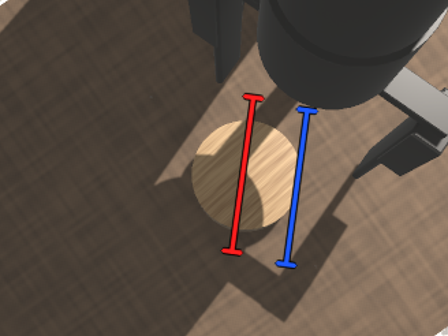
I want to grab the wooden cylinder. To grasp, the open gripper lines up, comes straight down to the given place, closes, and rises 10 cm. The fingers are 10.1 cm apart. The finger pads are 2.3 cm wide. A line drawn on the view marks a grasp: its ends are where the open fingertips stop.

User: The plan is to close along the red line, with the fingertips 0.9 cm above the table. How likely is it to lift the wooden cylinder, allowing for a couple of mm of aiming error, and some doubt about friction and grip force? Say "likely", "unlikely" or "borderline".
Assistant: likely
